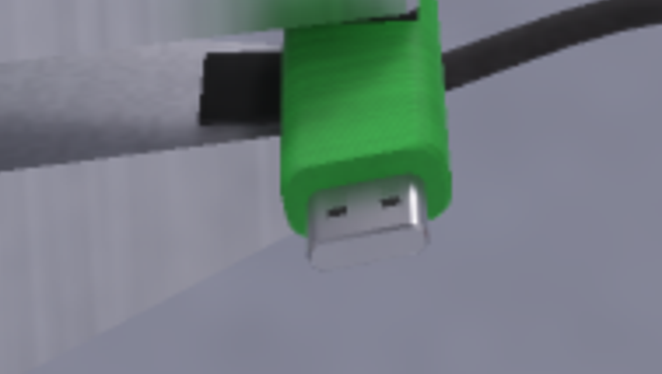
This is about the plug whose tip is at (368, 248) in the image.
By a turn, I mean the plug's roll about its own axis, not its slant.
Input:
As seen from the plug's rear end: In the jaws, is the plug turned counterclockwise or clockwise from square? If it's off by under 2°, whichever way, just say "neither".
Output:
clockwise
